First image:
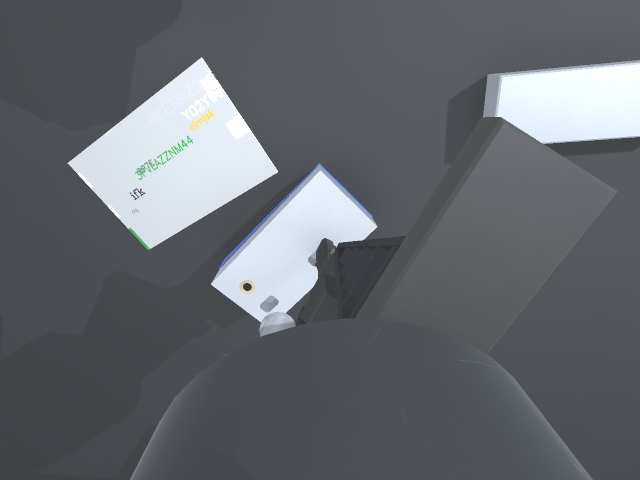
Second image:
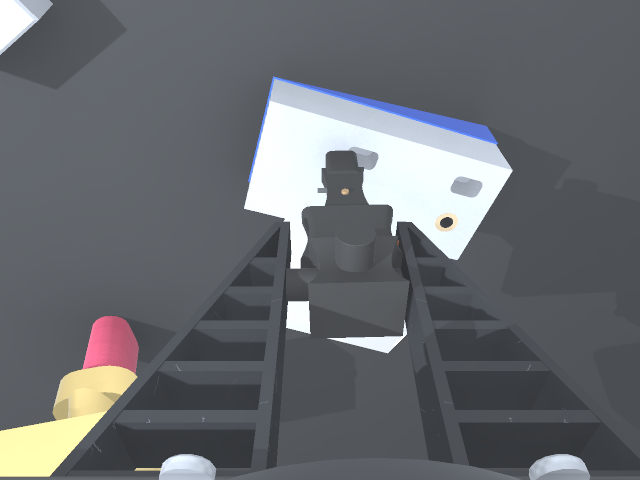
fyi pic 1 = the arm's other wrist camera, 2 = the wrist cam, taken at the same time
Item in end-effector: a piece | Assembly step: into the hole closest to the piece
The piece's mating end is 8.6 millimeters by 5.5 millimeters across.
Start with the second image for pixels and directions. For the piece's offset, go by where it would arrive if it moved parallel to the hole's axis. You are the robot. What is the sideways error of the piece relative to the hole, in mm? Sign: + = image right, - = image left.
-6 mm
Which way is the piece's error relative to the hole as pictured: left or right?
Left
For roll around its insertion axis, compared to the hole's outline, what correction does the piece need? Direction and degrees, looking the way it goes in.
Clockwise 18°
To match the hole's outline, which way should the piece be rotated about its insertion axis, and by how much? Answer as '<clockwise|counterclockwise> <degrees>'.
clockwise 18
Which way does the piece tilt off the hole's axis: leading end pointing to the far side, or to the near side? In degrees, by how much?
Far side, 1°
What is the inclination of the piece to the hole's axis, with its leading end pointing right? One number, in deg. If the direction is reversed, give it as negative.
-1
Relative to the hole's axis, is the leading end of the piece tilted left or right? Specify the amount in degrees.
Left, 1°
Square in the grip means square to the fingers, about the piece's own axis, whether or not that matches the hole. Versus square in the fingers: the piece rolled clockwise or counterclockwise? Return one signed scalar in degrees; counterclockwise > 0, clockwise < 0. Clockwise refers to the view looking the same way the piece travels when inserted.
1
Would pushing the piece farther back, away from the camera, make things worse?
No
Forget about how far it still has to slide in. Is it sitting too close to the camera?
Yes
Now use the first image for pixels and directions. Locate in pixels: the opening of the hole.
(317, 257)
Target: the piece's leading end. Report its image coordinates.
(324, 247)
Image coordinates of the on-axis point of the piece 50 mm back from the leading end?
(331, 310)
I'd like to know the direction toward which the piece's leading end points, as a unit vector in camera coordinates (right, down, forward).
[-0.06, -0.37, 0.93]
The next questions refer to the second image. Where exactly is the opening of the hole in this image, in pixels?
(361, 158)
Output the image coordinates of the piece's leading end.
(340, 159)
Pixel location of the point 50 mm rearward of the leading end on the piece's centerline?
(353, 276)
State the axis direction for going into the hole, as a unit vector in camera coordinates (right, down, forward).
[-0.01, -0.62, 0.79]
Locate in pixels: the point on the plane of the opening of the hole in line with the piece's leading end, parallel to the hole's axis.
(340, 157)
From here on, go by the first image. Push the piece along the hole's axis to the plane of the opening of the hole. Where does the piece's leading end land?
(324, 246)
